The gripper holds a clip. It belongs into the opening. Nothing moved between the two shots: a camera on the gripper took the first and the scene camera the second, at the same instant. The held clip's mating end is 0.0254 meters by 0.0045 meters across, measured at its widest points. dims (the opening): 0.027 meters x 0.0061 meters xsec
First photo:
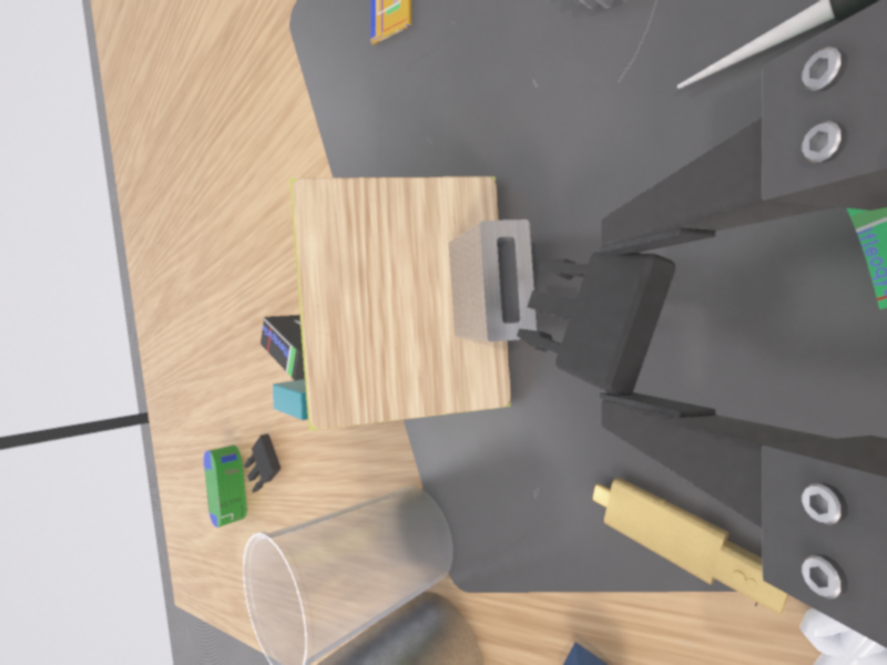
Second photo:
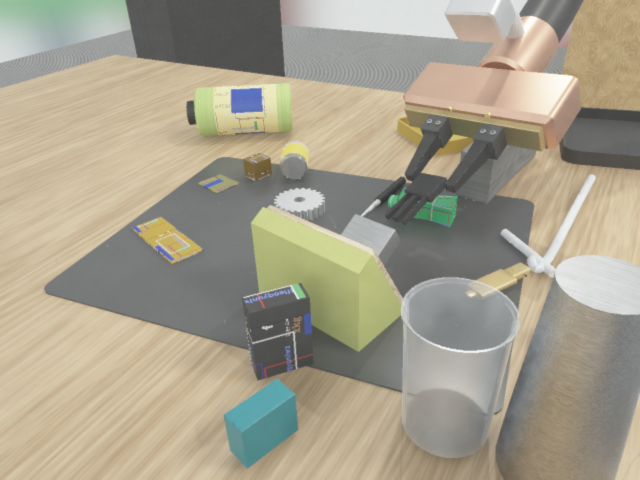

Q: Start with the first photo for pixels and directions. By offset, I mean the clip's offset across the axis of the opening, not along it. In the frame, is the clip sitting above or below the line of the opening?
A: Below

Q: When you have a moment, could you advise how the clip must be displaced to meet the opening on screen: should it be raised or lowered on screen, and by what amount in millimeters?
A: Raised, 7 mm

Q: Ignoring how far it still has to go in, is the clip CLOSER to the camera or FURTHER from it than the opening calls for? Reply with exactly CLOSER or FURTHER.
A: FURTHER

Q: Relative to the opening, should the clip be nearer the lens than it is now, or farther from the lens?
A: Nearer

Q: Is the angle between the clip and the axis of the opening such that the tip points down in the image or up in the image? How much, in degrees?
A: up, 9°

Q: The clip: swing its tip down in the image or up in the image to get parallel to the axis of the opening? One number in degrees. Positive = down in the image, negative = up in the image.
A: 9

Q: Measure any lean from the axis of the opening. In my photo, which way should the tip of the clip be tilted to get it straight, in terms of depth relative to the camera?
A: Away from the camera

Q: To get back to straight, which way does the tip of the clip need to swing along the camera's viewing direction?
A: Away from the camera

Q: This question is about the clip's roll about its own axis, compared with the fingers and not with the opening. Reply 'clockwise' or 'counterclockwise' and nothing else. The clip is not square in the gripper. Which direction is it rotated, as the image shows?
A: clockwise

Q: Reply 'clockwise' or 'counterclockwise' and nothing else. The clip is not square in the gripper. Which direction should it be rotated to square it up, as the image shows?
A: counterclockwise

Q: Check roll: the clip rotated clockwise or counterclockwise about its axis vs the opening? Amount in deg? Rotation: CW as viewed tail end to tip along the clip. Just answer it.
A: clockwise, 20°
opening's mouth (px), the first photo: (508, 280)
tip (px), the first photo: (535, 300)
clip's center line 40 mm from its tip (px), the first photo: (620, 321)
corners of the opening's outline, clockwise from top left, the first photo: (496, 237), (514, 236), (520, 322), (502, 324)
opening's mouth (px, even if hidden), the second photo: (377, 227)
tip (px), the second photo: (394, 220)
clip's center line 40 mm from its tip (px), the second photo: (429, 184)
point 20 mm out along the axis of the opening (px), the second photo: (391, 206)
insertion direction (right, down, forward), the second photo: [-0.56, 0.79, -0.26]
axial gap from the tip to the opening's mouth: 12 mm
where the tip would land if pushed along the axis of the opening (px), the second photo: (386, 232)
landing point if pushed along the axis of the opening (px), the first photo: (520, 302)

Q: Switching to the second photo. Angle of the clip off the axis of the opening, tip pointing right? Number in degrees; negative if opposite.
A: -9

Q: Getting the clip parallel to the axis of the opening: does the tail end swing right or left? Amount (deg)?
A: left, 9°
